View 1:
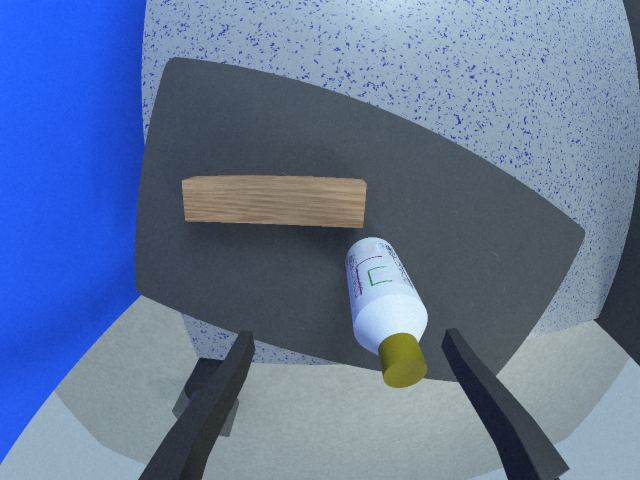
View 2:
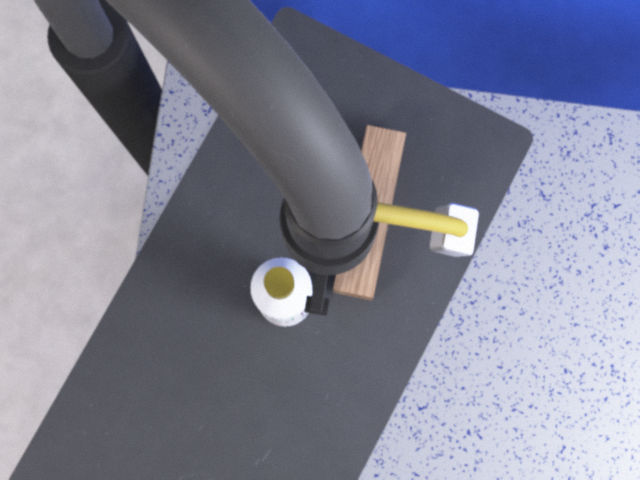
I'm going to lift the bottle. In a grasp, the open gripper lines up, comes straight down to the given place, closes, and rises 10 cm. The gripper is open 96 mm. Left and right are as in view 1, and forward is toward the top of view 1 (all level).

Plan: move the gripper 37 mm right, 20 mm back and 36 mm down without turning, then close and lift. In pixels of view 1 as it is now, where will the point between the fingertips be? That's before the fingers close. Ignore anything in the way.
(402, 327)

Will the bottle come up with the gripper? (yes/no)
no

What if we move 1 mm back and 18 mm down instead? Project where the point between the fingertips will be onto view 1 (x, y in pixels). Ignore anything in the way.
(349, 322)

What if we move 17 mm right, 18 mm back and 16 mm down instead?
(377, 347)

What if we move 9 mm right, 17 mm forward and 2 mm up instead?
(375, 318)

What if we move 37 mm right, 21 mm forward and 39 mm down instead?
(411, 268)
